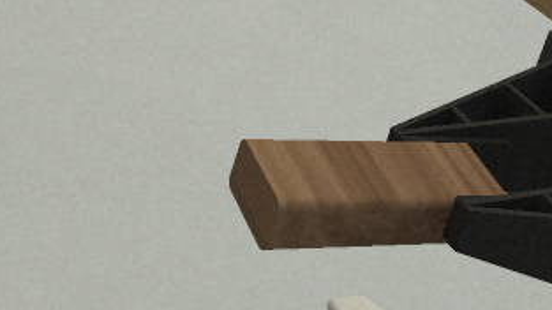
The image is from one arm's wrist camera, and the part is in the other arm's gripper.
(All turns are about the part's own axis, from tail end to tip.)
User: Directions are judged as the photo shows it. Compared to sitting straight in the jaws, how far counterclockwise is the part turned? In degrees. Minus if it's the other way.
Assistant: -8
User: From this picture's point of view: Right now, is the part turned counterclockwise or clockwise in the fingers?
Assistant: clockwise
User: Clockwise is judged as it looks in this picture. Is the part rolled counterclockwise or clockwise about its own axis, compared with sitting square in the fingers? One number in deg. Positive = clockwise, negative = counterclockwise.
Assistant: 8
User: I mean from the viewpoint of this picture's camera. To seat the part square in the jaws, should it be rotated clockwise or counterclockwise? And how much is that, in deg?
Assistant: 8° counterclockwise
